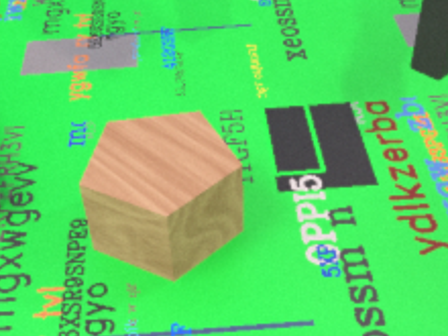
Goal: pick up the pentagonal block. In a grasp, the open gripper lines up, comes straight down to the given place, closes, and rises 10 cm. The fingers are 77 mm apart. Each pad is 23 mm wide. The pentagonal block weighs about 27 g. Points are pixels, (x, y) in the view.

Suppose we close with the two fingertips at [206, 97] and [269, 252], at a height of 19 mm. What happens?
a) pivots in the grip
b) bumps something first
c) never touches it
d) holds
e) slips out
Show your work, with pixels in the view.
Way in: clear.
The fingers overlap it by 10 mm from their tips.
Width at the pads: 35 mm
Once gripped, the pads press on it about 20° from head-on.
Weight: about 27 g
Center of mass: [163, 191], 18 mm horizontally from the middle of where it's gripped
The pads can hold that.
Answer: d
